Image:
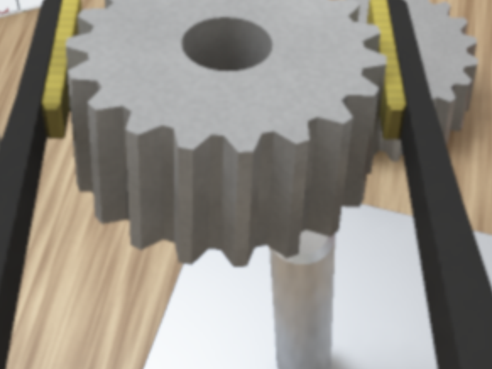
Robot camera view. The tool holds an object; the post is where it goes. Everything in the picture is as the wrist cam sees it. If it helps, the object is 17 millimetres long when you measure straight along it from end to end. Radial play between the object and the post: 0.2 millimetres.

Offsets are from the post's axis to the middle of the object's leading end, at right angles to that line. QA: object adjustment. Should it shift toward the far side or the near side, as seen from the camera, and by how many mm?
Far side, 6.2 mm

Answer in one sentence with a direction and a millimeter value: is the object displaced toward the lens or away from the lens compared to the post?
It is displaced 6.2 mm toward the lens.

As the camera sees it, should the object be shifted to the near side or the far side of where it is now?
the far side

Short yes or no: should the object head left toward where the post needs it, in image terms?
No

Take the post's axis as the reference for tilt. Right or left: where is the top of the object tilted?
right

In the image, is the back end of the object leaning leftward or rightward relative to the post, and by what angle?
Rightward, 5°

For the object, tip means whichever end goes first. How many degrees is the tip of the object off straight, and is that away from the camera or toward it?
14°, toward the camera

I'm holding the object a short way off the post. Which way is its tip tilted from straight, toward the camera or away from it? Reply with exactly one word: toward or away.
toward
